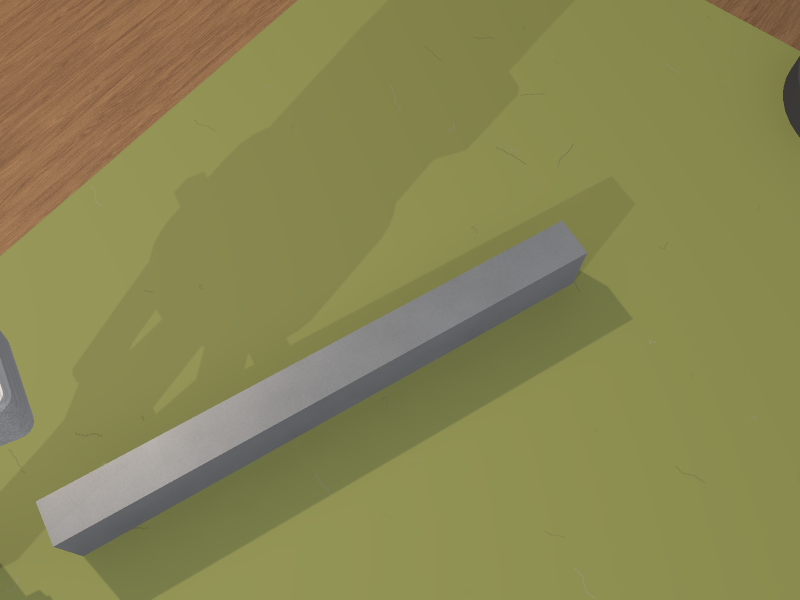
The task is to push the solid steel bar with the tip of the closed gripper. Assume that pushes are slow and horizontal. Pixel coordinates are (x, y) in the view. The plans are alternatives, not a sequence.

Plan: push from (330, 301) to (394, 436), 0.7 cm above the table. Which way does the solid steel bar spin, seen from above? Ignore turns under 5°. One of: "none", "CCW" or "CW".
CW

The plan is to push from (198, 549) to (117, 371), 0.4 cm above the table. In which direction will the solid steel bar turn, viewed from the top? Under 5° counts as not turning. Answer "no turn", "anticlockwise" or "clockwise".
clockwise

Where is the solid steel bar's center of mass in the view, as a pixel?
(334, 380)
